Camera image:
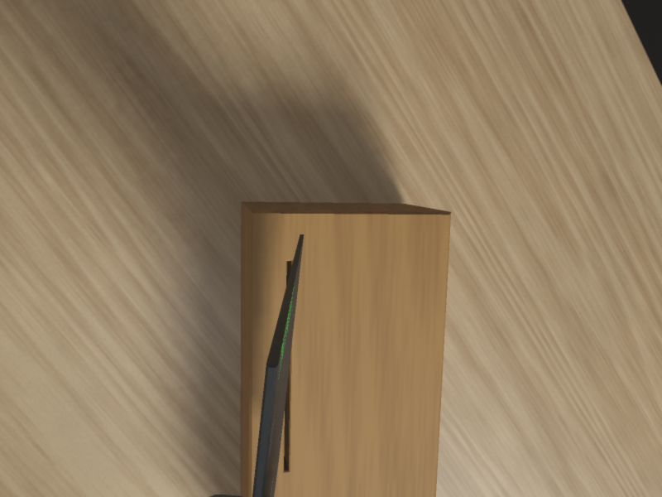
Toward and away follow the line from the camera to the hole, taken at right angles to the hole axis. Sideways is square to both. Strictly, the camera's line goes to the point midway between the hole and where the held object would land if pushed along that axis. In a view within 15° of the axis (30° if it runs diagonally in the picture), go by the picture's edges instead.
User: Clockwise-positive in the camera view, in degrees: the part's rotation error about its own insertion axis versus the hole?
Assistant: 5°
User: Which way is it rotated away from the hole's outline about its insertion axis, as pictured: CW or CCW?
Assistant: CW
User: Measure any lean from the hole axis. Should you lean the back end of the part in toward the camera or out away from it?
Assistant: away
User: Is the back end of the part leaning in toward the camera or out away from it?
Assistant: toward
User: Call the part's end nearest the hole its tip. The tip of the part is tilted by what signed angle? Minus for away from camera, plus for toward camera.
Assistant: -4°
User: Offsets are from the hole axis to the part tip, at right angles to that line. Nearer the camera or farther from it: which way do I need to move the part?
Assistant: Farther from it.
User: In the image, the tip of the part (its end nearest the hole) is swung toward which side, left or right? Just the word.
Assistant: right
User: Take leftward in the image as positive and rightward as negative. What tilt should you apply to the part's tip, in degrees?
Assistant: 10°
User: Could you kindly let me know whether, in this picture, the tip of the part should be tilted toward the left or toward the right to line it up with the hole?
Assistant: The tip should be tilted toward the left.
